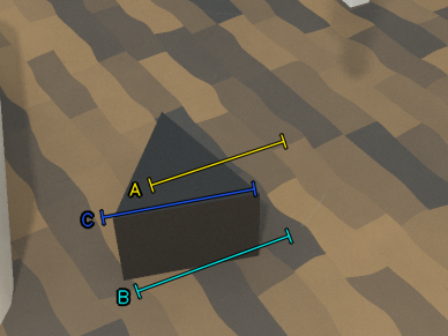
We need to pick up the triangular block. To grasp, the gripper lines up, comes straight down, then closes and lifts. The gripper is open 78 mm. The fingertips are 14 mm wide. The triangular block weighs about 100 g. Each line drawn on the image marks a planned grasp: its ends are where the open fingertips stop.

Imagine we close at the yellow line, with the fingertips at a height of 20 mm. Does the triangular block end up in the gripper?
No
